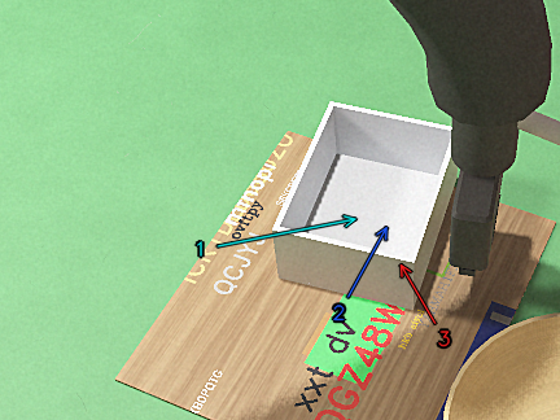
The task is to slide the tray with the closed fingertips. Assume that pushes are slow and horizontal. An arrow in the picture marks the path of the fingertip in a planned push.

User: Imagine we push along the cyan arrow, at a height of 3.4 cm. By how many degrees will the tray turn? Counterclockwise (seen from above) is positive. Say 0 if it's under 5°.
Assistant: 15
